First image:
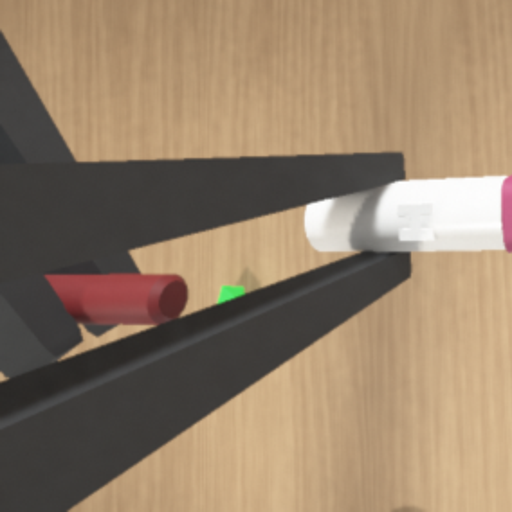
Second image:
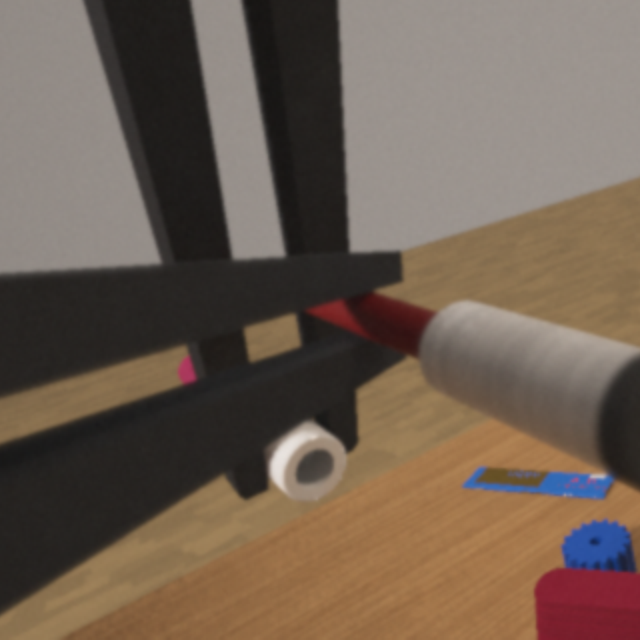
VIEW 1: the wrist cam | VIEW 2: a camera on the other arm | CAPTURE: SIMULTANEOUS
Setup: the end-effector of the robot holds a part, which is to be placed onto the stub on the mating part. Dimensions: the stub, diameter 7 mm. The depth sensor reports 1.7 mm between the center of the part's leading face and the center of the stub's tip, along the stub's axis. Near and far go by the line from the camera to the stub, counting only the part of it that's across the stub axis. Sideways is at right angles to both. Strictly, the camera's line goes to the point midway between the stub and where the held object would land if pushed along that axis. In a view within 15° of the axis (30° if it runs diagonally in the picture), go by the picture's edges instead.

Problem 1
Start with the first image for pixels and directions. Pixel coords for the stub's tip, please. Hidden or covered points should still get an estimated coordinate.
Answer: (174, 298)
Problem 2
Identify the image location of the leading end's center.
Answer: (324, 218)
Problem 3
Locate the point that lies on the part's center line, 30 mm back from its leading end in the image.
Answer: (471, 213)
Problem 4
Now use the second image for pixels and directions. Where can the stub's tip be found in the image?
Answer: (313, 292)
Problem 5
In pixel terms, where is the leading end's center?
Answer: (315, 468)
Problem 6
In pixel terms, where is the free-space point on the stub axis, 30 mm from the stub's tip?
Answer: (260, 272)
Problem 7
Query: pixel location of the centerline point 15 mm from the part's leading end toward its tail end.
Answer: (286, 444)
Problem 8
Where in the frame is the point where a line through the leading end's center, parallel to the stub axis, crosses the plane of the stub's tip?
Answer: (318, 471)
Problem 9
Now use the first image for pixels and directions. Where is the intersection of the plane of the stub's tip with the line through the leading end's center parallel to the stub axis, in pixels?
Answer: (316, 219)
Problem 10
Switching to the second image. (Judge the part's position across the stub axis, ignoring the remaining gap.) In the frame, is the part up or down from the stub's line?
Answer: It's down from the line in the frame.
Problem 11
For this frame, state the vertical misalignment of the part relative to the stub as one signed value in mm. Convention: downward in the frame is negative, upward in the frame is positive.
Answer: -25.2 mm
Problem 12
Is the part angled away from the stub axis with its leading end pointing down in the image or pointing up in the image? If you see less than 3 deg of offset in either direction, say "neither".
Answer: neither
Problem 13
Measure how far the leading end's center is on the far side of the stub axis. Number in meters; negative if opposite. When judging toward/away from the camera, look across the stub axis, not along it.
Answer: 0.0217
